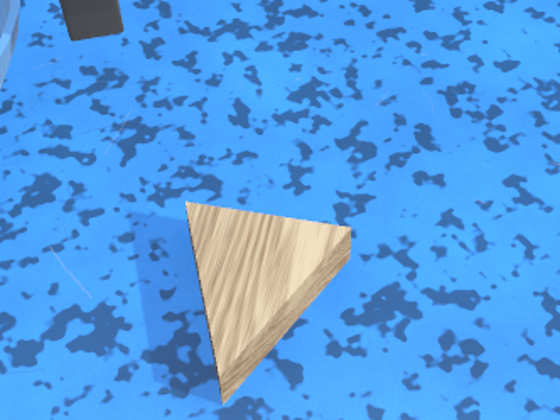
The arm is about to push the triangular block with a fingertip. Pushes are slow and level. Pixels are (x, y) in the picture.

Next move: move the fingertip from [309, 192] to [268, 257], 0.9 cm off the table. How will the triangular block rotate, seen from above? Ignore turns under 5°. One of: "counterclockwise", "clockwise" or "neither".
neither
